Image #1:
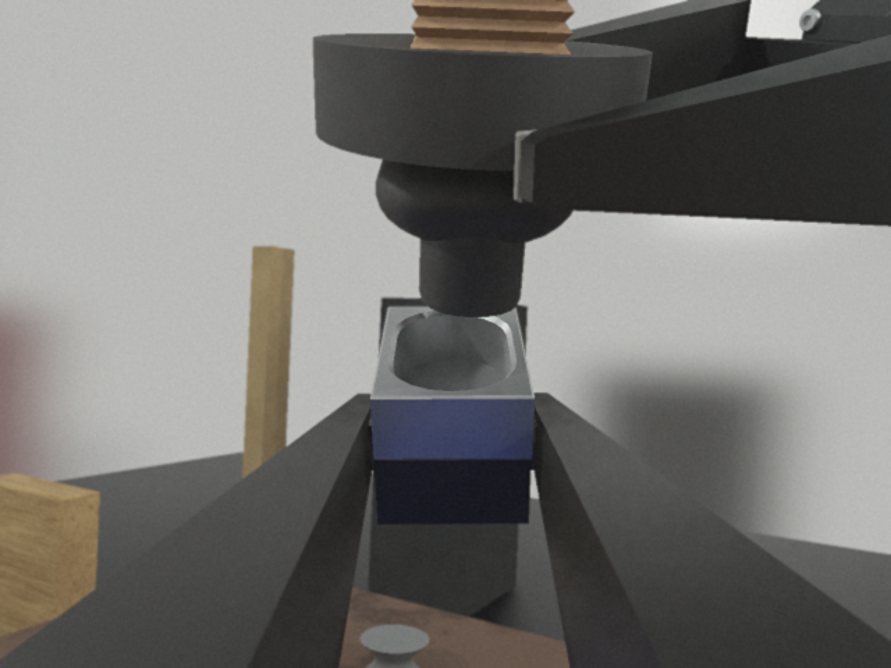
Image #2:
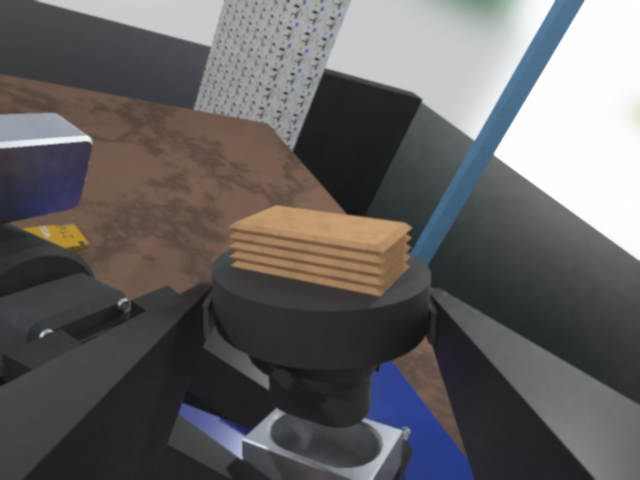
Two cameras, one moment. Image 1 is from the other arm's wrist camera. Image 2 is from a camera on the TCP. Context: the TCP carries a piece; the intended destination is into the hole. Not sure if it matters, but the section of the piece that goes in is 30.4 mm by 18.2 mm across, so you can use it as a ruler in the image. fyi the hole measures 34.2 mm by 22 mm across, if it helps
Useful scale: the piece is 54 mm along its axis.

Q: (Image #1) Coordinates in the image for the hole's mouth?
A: [452, 345]
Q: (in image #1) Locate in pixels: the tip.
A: [468, 287]
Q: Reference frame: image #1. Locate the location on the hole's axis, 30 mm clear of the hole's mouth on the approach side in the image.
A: [451, 191]
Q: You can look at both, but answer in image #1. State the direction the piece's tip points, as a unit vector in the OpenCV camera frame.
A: [-0.04, 0.91, 0.41]
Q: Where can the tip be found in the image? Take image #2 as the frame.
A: [319, 402]
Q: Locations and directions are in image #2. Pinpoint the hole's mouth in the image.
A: [324, 434]
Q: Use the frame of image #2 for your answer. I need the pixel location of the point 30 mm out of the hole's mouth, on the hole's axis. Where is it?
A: [326, 342]
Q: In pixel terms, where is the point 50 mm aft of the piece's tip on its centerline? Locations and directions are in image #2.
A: [320, 237]
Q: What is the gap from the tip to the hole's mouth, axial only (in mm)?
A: 12.2 mm
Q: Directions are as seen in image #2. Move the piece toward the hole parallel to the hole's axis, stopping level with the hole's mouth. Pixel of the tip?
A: [318, 439]
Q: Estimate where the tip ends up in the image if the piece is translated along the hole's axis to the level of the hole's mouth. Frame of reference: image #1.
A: [467, 346]
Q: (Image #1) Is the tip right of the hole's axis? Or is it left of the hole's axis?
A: right
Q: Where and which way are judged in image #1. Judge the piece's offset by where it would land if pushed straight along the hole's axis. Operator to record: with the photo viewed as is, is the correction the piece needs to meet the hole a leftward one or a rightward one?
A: Leftward
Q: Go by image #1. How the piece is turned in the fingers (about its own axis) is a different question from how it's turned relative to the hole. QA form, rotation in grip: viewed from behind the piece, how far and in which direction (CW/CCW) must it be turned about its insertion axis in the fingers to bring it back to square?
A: 26° CCW
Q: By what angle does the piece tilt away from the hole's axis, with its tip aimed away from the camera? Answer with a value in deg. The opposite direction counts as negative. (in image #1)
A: 0
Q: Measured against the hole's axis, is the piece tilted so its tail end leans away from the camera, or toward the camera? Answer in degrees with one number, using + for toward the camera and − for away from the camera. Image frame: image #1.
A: 0
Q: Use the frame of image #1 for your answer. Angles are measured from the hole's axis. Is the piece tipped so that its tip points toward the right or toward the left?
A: Its tip points toward the left.
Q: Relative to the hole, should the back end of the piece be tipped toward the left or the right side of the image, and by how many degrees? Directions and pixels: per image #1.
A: Toward the left side, 3 degrees
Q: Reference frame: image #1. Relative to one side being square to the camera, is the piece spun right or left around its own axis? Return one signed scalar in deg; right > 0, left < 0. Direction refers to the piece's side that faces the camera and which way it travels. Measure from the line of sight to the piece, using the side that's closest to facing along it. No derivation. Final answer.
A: 4
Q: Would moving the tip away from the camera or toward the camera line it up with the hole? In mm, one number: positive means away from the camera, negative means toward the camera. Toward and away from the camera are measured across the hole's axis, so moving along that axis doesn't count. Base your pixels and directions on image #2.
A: 2.5
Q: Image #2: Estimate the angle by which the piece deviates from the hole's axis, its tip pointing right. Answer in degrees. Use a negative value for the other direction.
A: 1
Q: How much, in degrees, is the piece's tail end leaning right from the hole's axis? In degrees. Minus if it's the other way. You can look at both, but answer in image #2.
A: -1
